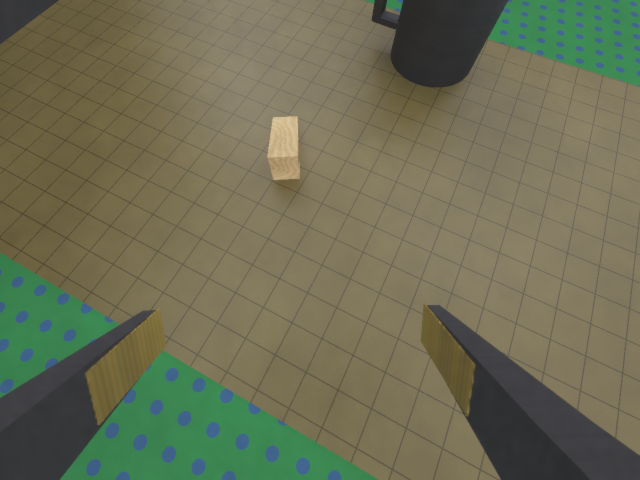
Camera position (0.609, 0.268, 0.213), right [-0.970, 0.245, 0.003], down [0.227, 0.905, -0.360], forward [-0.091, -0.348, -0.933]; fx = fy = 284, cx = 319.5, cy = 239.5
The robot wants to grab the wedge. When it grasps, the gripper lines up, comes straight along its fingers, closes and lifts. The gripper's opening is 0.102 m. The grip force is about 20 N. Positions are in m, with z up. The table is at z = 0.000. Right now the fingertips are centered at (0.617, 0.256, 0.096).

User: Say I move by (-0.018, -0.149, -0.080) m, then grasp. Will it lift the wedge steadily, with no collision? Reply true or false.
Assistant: true
